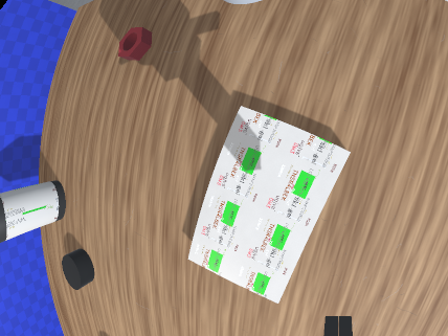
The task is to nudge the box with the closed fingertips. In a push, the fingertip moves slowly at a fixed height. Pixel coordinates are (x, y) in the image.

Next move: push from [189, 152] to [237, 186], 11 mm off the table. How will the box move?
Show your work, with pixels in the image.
In the image, it goes mostly right.
The center of mass is at [261, 206].
The push's line passes through the center of mass.
Pushing right, through the center of mass, slides it with almost no turn.
Answer: It slides along with almost no turn.
